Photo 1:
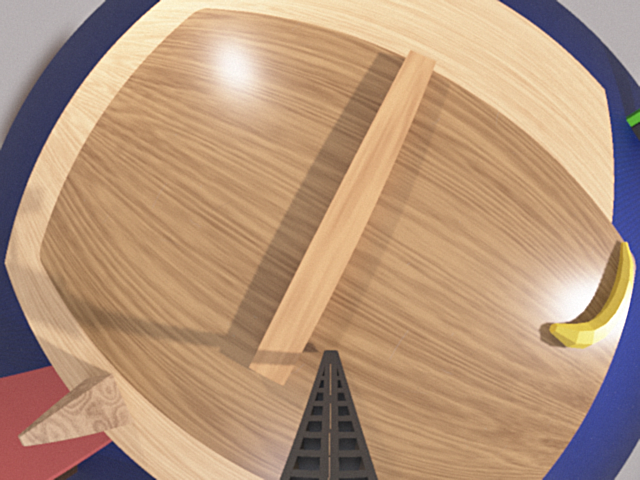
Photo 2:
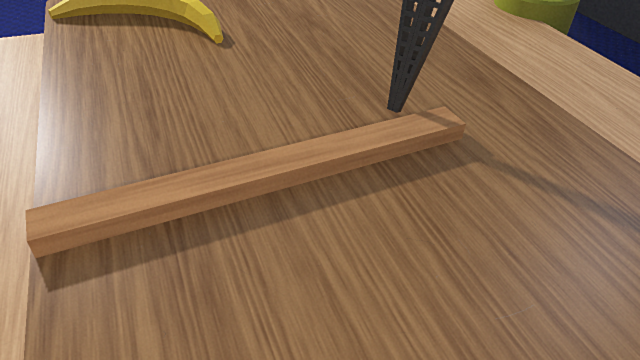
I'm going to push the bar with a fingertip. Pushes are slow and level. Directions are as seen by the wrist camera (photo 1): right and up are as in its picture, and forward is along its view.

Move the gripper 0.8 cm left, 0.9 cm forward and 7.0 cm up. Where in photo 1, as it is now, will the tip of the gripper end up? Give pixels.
[318, 243]

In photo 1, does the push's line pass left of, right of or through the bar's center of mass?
Left of it

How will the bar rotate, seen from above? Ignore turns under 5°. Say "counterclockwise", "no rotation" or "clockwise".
clockwise

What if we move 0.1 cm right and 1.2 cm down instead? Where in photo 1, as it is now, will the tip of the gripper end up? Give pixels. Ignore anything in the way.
[332, 370]

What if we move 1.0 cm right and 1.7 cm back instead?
[349, 366]
